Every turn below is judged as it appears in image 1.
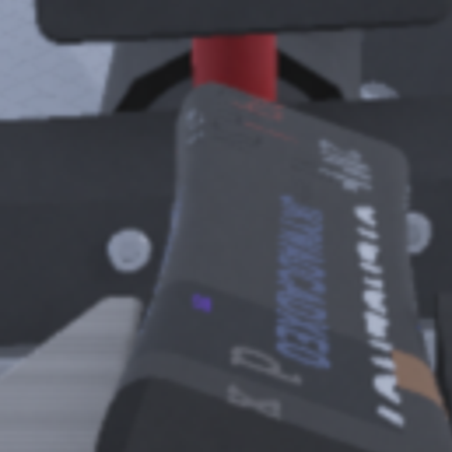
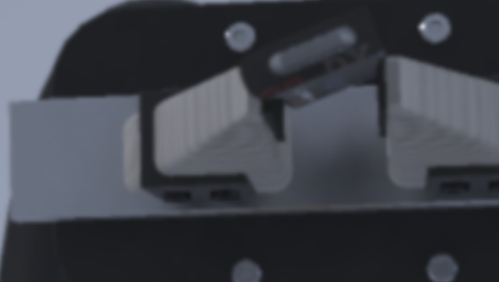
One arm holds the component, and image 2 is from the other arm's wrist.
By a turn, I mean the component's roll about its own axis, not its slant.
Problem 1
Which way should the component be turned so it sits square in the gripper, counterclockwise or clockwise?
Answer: Counterclockwise
